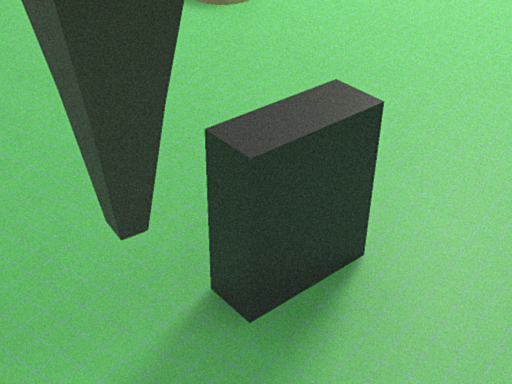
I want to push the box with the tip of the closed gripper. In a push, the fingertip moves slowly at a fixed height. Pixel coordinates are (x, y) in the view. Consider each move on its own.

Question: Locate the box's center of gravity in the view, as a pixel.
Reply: [293, 199]

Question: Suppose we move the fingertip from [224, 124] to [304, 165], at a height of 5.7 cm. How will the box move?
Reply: It starts to tip over.

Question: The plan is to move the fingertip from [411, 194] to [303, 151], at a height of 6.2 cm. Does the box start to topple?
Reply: Yes
